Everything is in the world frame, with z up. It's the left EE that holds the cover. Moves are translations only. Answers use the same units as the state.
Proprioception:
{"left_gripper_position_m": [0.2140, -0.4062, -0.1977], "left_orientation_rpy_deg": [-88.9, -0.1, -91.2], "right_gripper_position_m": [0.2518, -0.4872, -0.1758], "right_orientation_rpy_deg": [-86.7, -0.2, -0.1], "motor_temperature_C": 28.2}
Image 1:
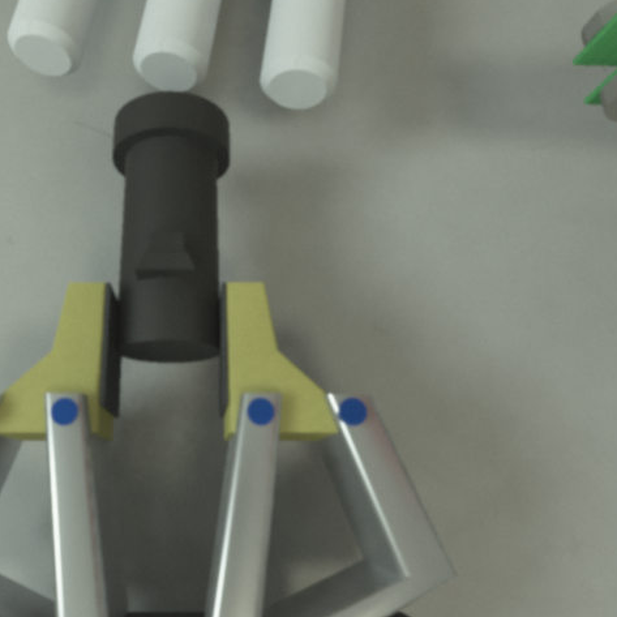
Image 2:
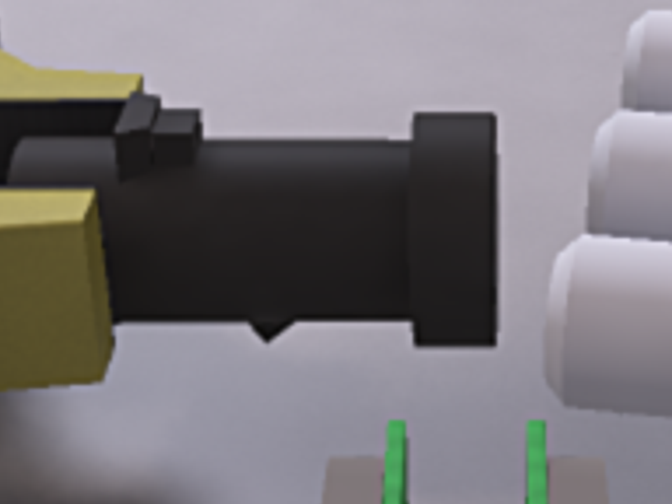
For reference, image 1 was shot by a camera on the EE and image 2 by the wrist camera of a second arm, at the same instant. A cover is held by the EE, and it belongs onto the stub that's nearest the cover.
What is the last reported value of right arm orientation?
[-86.7, -0.2, -0.1]
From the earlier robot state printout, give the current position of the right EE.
[0.2518, -0.4872, -0.1758]
